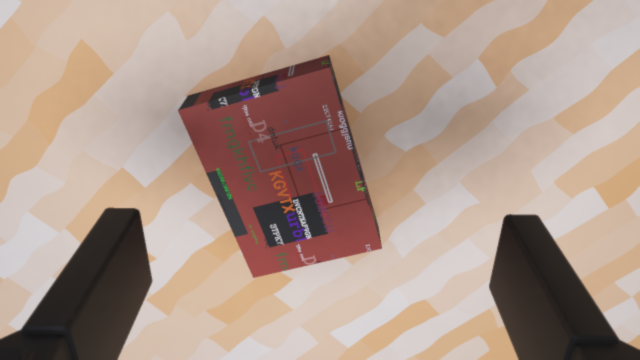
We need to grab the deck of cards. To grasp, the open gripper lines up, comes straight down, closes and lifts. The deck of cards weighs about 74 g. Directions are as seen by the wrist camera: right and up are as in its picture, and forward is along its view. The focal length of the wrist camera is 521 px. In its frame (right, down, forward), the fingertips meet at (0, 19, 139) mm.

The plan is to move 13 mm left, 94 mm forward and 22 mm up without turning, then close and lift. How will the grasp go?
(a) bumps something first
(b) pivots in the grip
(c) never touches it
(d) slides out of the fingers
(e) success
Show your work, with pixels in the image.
Open fingertips: (186, 171) and (394, 175)
Their height above the table: 3 mm
Way in: clear.
The fingers overlap it by 14 mm from their tips.
Width at the pads: 71 mm
Once gripped, the pads press on it about 15° from head-on.
Weight: about 74 g
Center of mass: (288, 174), 3 mm horizontally from the middle of where it's gripped
The pads can hold that.
Answer: e
